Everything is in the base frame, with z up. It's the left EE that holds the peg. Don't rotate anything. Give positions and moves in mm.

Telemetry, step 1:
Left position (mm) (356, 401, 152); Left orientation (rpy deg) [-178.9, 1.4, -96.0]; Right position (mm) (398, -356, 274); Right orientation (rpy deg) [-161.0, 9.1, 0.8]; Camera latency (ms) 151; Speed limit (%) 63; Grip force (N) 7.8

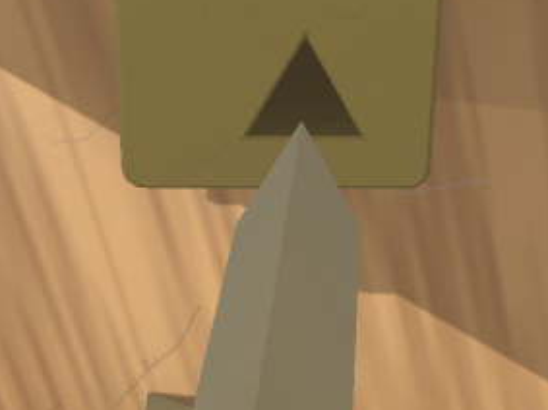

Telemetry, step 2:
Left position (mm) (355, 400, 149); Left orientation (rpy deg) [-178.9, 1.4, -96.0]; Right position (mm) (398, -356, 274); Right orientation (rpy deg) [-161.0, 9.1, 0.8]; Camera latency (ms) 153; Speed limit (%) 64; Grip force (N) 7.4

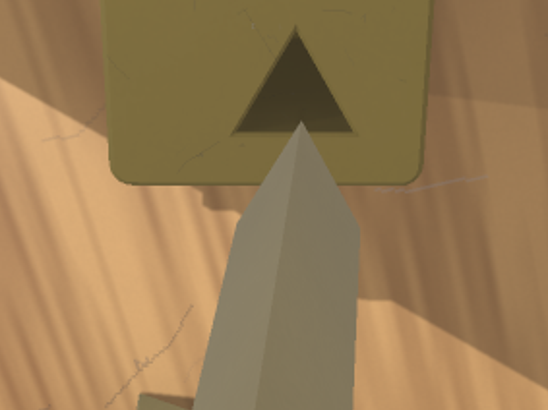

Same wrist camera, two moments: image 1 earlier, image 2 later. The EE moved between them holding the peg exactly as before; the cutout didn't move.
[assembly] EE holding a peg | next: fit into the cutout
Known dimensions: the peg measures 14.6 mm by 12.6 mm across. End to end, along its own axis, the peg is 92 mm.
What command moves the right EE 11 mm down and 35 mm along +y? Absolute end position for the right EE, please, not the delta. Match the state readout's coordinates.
(398, -321, 263)
